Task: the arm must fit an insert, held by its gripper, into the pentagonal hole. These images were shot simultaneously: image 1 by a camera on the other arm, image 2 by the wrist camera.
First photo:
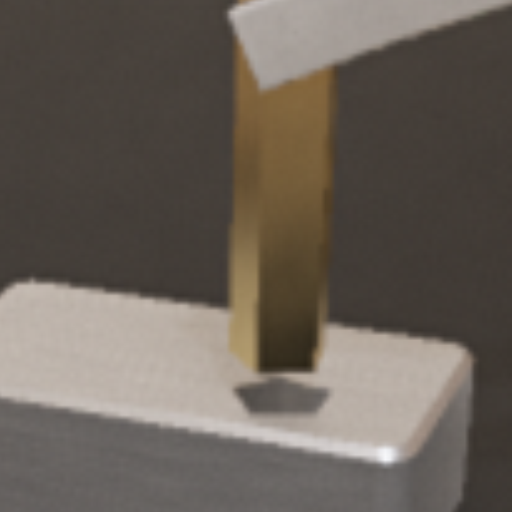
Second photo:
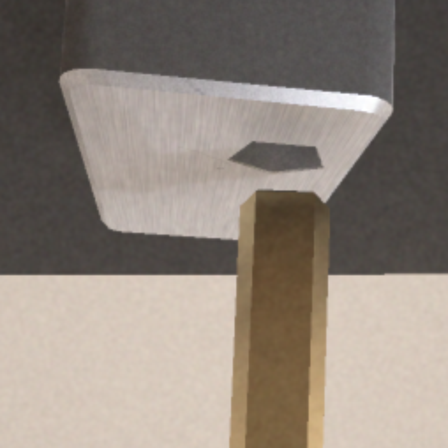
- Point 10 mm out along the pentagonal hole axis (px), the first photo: (284, 339)

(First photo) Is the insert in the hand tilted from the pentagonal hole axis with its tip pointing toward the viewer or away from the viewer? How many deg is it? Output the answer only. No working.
0°

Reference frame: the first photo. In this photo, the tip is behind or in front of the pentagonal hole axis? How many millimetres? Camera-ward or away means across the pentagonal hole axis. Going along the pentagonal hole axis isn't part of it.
In front, 1 mm

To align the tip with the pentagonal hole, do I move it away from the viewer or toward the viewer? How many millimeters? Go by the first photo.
Away, 1 mm
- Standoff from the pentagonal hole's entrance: 7 mm

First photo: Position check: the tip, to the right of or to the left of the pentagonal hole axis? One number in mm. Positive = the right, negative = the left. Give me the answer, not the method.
-1

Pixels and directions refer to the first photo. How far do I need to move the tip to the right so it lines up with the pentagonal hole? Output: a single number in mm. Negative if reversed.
1
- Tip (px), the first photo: (279, 358)
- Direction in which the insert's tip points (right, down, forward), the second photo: [0.04, -0.99, 0.12]
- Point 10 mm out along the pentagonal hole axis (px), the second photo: (276, 216)
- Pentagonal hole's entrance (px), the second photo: (278, 158)
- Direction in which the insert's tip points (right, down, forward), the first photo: [0.00, 0.89, 0.45]
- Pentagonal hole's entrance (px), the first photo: (282, 396)
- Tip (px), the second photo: (285, 201)
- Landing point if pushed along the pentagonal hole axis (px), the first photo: (277, 399)
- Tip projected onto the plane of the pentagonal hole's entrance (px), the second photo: (286, 160)
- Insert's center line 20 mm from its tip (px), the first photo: (283, 239)
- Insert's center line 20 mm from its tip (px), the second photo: (280, 318)

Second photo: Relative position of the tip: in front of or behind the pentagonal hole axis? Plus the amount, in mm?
0 mm
